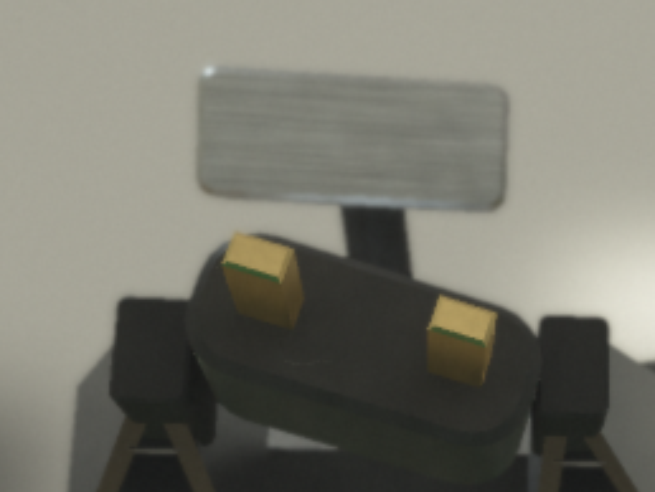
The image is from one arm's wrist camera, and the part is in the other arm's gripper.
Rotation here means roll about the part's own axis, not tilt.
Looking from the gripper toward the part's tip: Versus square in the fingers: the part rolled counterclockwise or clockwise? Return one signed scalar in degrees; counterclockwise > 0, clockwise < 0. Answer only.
15
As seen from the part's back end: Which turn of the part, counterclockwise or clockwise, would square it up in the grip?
Clockwise
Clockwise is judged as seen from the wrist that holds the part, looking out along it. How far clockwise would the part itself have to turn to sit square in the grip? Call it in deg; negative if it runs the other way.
15
